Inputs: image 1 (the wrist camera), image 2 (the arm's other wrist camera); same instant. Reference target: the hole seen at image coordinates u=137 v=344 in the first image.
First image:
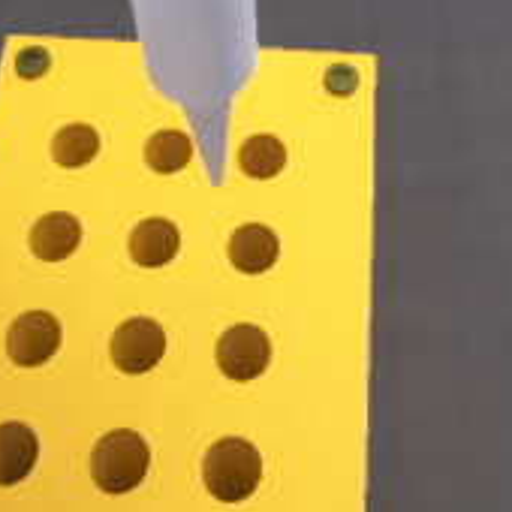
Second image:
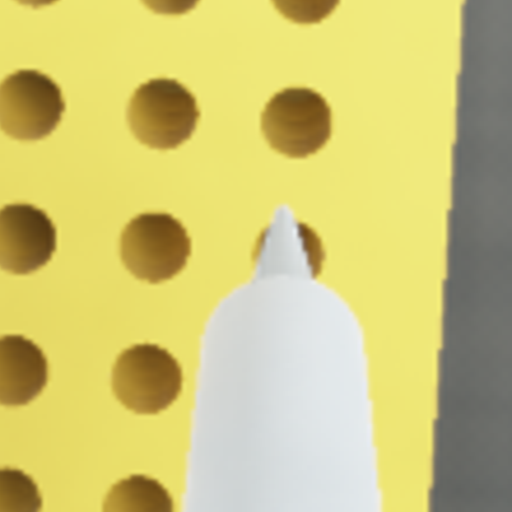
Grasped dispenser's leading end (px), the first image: (217, 182)
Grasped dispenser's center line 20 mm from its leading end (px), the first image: (206, 99)
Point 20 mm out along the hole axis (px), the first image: (123, 283)
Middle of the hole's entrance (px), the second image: (162, 113)
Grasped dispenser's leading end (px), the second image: (283, 213)
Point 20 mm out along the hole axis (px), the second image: (149, 160)
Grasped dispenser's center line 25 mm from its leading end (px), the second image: (282, 329)
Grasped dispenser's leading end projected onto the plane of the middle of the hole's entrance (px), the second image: (282, 100)
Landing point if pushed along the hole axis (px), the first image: (232, 333)
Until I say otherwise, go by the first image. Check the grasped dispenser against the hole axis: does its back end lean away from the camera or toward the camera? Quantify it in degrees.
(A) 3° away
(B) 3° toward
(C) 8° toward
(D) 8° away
B
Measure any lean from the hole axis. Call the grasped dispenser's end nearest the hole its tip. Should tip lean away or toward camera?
toward
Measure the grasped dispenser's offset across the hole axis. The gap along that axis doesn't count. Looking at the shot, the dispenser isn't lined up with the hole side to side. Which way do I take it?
Left
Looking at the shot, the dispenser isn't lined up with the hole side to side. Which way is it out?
Right
